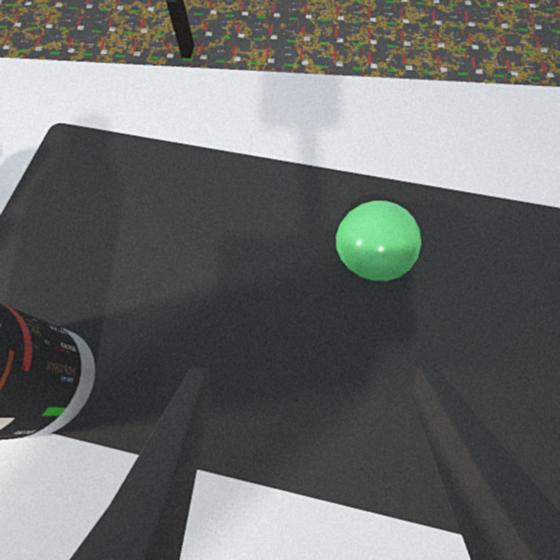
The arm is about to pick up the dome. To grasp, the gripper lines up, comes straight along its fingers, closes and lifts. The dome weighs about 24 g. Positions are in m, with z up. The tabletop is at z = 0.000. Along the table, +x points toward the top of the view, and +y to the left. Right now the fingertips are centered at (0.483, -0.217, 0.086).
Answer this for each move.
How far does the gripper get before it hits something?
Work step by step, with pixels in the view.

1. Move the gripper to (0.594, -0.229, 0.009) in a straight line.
Path of the gripper's tip: (311, 380) to (316, 216)
Height above the table: 0.086 m to 0.009 m
After 0.105 m, a finger hits the dome at (382, 247).
Answer: About 0.105 m
